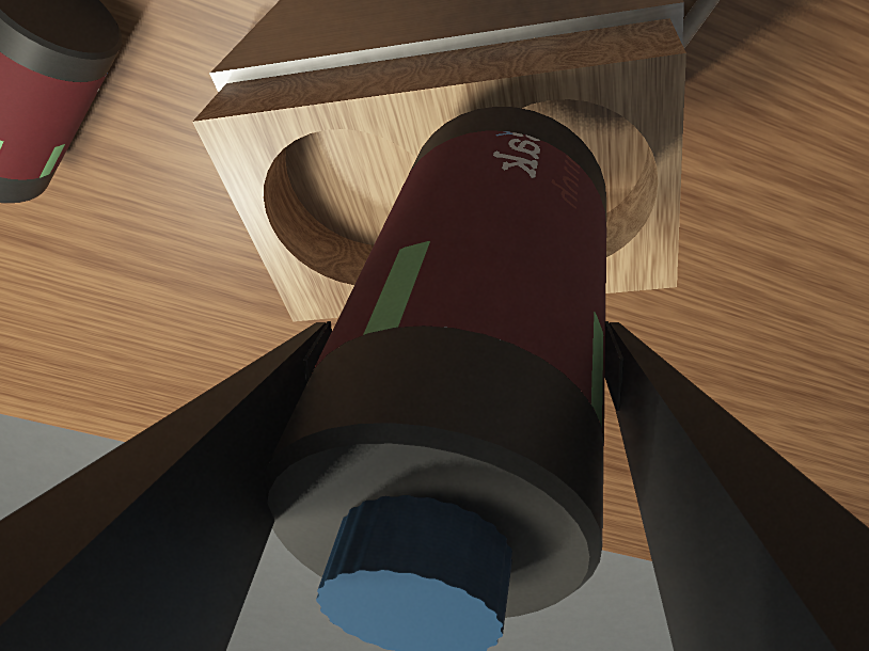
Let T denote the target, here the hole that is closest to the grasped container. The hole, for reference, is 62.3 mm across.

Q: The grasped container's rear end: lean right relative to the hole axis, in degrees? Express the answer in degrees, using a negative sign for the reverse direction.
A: -5.0

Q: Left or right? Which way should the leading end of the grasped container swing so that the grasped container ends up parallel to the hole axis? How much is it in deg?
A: Left, 5.0°

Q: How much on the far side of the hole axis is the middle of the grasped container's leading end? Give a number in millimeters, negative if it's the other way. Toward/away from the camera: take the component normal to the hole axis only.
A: -8.9

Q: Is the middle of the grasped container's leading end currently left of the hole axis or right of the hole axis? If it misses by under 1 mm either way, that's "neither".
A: Left

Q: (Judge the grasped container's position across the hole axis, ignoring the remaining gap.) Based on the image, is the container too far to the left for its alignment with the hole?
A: Yes

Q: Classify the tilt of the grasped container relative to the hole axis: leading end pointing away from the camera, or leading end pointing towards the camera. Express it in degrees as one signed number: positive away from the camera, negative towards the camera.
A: 1.4
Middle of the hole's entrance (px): (559, 192)
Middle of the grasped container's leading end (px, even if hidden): (507, 198)
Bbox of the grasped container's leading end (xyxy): [418, 111, 598, 271]
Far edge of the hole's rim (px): (557, 268)
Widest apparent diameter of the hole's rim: 194 px
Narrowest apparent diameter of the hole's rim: 168 px
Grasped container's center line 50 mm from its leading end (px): (482, 307)
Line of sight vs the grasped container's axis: 31.3°
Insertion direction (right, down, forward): [0.04, -0.68, 0.73]
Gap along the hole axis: 17.7 mm
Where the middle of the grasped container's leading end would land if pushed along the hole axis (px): (509, 168)
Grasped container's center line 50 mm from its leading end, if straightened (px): (500, 311)
